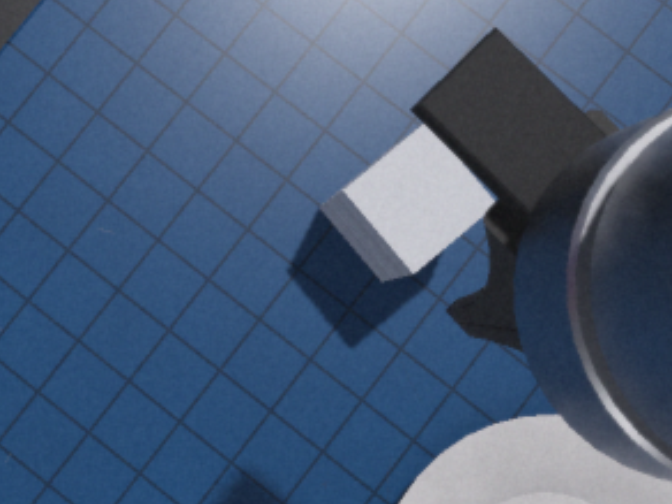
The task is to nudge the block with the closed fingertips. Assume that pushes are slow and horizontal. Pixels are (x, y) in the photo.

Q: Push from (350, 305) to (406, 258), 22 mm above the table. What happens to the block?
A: It slides, and turns counterclockwise by about 15° (seen from above).
